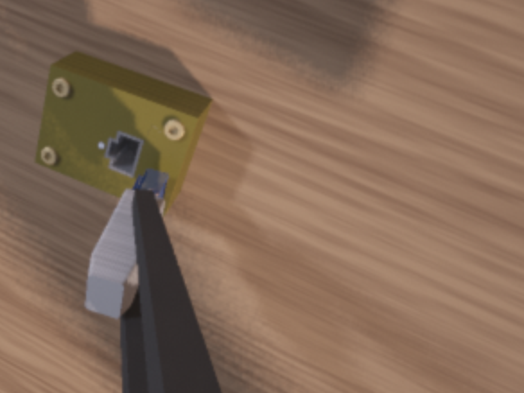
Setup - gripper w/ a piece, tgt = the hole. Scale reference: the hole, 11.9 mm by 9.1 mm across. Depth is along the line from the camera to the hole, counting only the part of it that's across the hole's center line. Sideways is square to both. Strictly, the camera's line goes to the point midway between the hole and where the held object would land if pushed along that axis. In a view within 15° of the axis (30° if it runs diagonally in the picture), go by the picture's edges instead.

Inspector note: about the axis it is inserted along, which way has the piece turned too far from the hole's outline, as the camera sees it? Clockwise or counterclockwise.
counterclockwise
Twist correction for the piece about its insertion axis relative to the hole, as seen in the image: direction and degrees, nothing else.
clockwise 5°
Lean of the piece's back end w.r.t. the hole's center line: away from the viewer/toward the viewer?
away
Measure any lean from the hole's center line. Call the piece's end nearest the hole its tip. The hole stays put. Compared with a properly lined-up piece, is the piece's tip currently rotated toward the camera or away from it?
The tip is rotated 5° toward the camera.
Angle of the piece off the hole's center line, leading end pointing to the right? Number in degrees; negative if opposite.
-8
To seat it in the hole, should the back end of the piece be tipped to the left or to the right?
left
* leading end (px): [155, 185]
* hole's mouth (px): [125, 154]
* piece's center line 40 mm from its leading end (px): [115, 271]
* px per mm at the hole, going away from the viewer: 2.7
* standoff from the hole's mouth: 5 mm
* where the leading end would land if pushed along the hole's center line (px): [159, 179]
